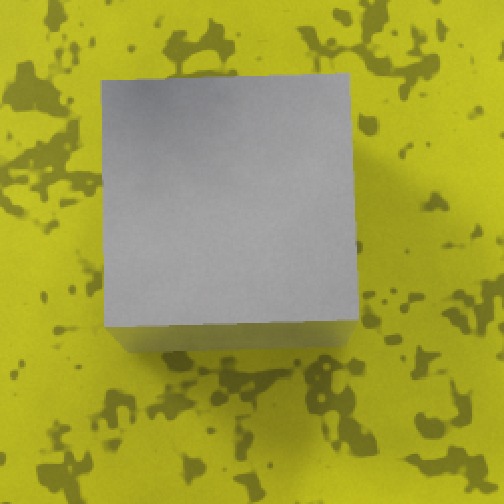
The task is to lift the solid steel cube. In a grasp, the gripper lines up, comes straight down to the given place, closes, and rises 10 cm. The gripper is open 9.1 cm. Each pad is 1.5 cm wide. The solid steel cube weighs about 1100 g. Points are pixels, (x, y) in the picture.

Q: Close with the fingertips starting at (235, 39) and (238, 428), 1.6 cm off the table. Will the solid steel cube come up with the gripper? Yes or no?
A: Yes
